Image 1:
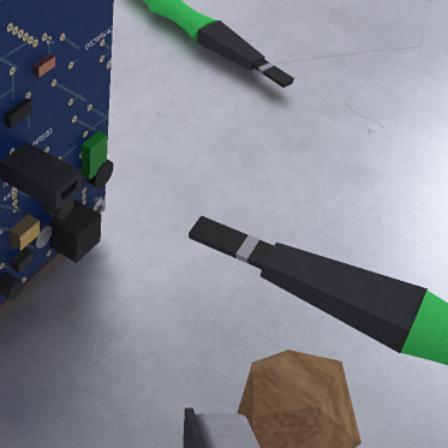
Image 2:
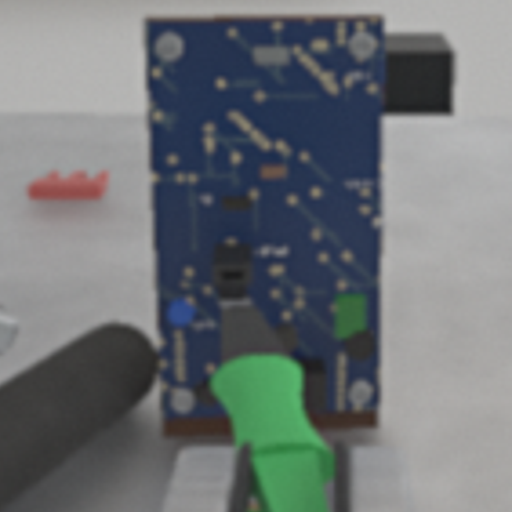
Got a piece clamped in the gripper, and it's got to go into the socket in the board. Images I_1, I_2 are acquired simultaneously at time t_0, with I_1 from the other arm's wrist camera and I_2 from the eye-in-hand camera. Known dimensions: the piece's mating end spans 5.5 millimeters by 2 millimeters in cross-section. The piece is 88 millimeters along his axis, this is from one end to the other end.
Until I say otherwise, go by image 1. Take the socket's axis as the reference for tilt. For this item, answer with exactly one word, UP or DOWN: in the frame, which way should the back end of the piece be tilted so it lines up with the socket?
DOWN
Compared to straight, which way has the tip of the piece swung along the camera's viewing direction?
Toward the camera
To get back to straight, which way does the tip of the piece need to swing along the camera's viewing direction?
Away from the camera
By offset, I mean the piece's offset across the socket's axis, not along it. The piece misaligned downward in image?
No
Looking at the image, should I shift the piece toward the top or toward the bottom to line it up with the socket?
Shift it toward the bottom of the image.
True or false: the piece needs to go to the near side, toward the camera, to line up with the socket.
False
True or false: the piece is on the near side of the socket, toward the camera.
True
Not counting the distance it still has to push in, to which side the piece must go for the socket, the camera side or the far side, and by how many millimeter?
To the far side, 6.1 mm.
